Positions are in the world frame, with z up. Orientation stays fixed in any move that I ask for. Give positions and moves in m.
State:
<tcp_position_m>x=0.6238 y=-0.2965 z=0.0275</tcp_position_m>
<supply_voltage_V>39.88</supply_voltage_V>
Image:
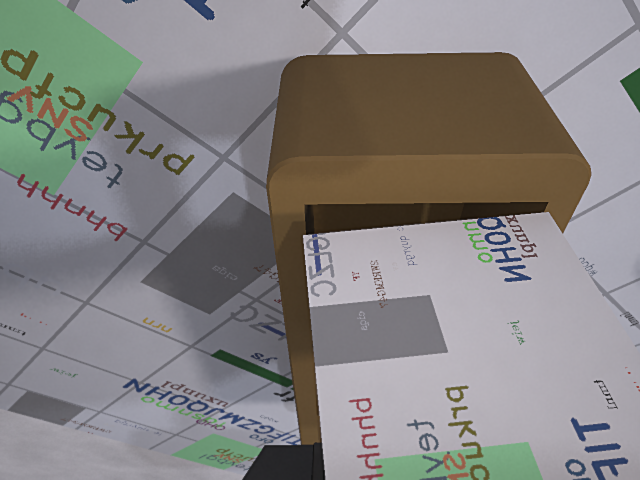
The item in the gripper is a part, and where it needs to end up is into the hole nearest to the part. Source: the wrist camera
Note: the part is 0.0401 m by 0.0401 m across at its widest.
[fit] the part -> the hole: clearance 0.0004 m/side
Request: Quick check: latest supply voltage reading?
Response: 39.88 V
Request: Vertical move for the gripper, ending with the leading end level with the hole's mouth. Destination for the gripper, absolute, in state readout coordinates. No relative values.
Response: x=0.6238 y=-0.2965 z=0.0238
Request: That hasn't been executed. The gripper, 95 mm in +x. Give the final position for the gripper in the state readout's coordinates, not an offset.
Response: x=0.7188 y=-0.2965 z=0.0275
